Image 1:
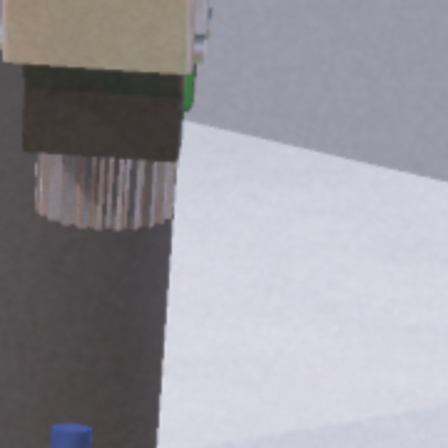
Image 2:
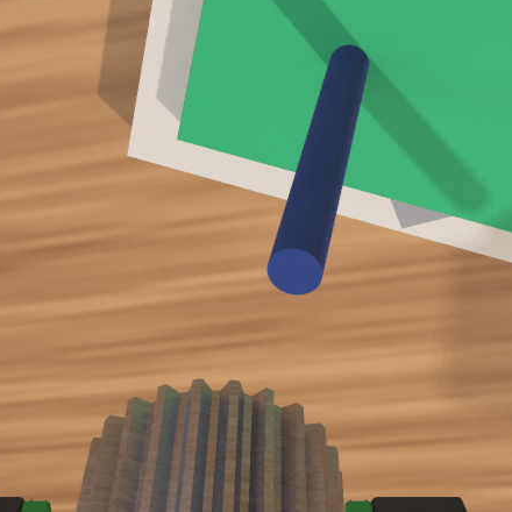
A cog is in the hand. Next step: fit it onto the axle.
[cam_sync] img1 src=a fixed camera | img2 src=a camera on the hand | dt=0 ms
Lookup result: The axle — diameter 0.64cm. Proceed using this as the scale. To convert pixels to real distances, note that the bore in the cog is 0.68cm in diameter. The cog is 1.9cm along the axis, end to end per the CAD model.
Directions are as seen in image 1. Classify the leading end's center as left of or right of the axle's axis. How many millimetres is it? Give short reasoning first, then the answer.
Leading end at [103, 209], axle at [72, 427]
Gap along the axis ≈ 34.8 mm
Pushed straight on, it lands at [89, 427]
Its miss has a component of 17.1 px right
Scale that way ≈ 6.29 px/mm
Offset = 17.1 / 6.29 = 2.7 mm
So: right, 2.7 mm
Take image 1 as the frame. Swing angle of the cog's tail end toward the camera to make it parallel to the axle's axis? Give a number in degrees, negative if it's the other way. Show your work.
If it were straight, the cog would be seen about 82° from end-on
It's seen about 73° from end-on
Its tail end leans 82 - 73 = 9° toward the camera, so its leading end points away from the camera
So: -9
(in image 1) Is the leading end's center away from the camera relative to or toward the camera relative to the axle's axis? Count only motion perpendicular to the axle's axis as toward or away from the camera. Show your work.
Image 1: leading end at [103, 209], axle at [72, 427]
Image 2: leading end at [214, 476], axle at [294, 272]
Let g be the gap along the axis, d the offset away from image 1's camera, and s the offset to the right in image 1
s ≈ 2.7 mm
In image 1 it looks 34.5 mm out along the axis: 0.98 g + 0.19 d = 34.5
In image 2 it looks -2.2 mm across the axis (right is positive): -0.96 d - 0.27 s = -2.2
Solving: g = 34.9 mm, d = 1.5 mm
So: away
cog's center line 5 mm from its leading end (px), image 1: [105, 178]
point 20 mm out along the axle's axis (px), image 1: [80, 303]
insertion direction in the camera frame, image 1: [-0.05, 0.96, 0.26]
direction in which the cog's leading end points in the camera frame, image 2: [0.00, -0.51, 0.86]
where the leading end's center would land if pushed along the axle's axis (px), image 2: [279, 251]
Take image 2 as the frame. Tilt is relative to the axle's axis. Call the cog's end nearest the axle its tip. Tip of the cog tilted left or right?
Left
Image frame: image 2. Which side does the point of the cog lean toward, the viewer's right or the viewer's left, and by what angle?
The viewer's left, 9°
